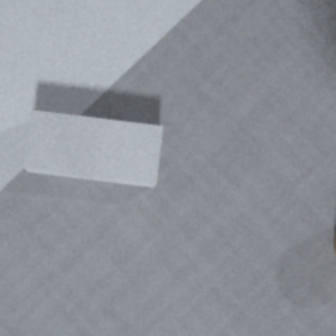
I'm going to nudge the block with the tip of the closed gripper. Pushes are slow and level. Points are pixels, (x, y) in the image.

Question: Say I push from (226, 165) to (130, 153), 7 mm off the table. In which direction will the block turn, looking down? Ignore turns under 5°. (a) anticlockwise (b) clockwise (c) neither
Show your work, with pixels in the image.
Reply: In the image, it goes mostly left.
The center of mass is at (93, 149).
The push's line passes through the center of mass.
Pushing left, through the center of mass, slides it with almost no turn.
Answer: c
